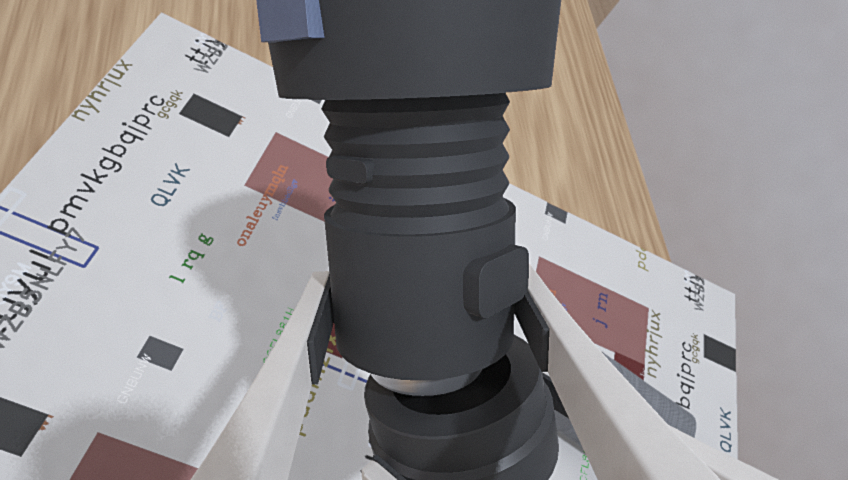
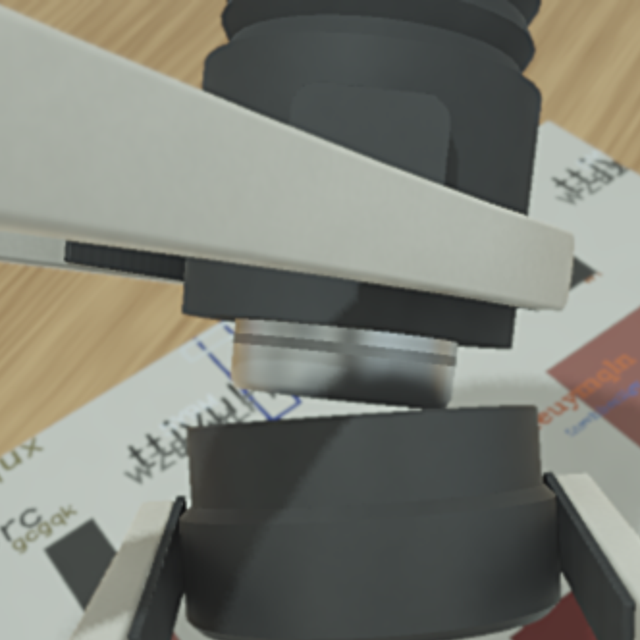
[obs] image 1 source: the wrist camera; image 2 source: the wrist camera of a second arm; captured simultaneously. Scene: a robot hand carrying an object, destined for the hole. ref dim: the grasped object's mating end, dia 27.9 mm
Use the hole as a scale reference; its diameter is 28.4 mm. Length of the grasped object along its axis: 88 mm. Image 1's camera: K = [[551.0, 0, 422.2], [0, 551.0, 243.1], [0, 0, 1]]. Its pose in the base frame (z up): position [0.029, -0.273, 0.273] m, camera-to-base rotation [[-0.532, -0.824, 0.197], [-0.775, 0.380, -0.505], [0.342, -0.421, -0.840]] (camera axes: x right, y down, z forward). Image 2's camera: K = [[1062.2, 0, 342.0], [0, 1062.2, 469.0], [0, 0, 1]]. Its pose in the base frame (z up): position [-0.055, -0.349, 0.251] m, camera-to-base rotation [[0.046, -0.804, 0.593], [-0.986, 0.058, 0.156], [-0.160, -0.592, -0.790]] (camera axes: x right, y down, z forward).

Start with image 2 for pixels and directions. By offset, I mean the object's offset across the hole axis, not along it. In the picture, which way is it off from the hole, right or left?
left
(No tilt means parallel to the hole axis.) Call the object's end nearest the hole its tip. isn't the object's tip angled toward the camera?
no
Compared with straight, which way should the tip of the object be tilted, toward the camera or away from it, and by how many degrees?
Toward the camera, 4°
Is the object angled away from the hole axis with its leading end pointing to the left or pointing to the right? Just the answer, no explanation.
Left
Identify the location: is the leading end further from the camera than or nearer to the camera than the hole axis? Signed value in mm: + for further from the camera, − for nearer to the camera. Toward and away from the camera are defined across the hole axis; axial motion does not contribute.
5
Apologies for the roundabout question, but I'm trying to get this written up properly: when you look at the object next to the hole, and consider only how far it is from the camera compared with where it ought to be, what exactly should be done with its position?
Move it closer to the camera
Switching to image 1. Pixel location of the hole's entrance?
(450, 373)
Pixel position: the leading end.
(426, 363)
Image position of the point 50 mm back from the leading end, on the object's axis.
(417, 152)
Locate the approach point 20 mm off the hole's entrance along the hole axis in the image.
(434, 299)
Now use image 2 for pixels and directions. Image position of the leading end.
(339, 398)
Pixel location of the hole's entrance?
(361, 416)
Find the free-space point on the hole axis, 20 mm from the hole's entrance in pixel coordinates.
(350, 249)
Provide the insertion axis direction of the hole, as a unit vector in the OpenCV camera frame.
[0.06, 1.00, 0.03]
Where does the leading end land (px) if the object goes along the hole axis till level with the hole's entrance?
(341, 418)
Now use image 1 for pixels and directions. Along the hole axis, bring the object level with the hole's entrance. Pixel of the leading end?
(428, 372)
